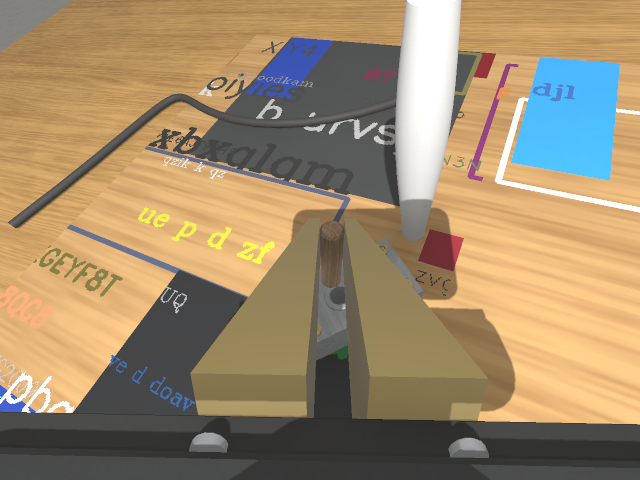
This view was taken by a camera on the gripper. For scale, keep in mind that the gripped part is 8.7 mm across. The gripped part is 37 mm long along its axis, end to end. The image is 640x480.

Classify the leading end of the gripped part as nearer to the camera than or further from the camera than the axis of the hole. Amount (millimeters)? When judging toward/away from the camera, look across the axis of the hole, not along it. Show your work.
Leading end at (330, 279), hole at (339, 294)
Gap along the axis ≈ 11.3 mm
Pushed straight in, it lands at (334, 291)
Its miss has a component of 4.6 px further from the camera
Scale that way ≈ 1.96 px/mm
Offset = 4.6 / 1.96 = 2.3 mm
So: further, 2.3 mm
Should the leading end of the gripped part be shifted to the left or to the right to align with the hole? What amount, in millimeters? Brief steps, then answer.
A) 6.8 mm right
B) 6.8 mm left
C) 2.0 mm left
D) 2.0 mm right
Leading end at (330, 279), hole at (339, 294)
Gap along the axis ≈ 11.3 mm
Pushed straight in, it lands at (334, 291)
Its miss has a component of 4.4 px to the left
Scale that way ≈ 2.18 px/mm
Offset = 4.4 / 2.18 = 2.0 mm
So: D
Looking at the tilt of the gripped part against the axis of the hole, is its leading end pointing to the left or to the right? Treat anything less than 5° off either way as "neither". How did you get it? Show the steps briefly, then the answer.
Leading end at (330, 279)
30 mm back along its center line: (331, 240)
If it were straight, that would be at (319, 241)
The difference has a component of 11.9 px to the right
At about 2.72 px/mm, that's 11.9 / 2.72 = 4.4 mm
Its back end leans asin(4.4 / 30) = 8° that way, so its leading end points to the left
So: left
